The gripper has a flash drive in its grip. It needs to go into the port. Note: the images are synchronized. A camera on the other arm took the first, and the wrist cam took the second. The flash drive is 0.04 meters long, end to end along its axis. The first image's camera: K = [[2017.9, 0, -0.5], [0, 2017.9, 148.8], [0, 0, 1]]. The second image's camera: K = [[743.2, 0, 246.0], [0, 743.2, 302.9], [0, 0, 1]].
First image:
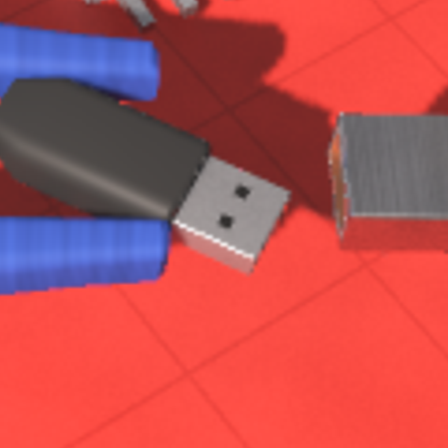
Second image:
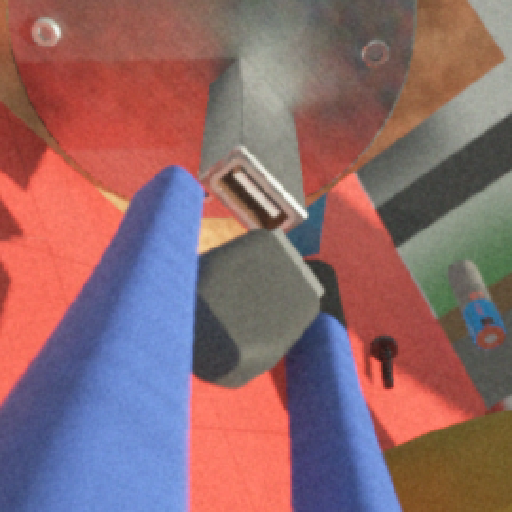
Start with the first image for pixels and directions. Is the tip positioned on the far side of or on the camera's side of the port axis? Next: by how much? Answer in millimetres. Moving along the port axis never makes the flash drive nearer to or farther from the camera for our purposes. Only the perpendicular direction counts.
5 mm to the camera's side
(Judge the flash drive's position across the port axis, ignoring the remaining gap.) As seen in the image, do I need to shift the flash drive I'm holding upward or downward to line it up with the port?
upward
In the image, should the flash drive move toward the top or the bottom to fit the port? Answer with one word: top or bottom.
top
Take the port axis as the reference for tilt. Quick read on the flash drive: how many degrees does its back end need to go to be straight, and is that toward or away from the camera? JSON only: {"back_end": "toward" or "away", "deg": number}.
{"back_end": "toward", "deg": 15.0}
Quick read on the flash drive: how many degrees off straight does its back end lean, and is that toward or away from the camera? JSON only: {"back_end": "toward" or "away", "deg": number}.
{"back_end": "away", "deg": 15.0}
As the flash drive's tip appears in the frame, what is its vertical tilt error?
Tip tilted down
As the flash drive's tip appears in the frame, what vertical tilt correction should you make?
Tip tilted up
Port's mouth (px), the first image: x=338, y=181
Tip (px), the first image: x=271, y=234
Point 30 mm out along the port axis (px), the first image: x=114, y=177
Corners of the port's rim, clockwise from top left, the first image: x=337, y=132, x=346, y=211, x=339, y=231, x=330, y=153
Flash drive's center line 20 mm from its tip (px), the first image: x=133, y=171
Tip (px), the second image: x=291, y=267
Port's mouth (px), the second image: x=253, y=200
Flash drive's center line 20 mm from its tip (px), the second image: x=253, y=295
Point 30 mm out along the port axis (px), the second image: x=255, y=312
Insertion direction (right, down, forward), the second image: [0.00, -0.58, 0.81]
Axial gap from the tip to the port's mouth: 10 mm
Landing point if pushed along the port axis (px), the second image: x=288, y=234
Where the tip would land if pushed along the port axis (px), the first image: x=344, y=235
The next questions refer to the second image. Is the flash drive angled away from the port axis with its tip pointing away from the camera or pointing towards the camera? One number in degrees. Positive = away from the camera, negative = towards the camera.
23.1
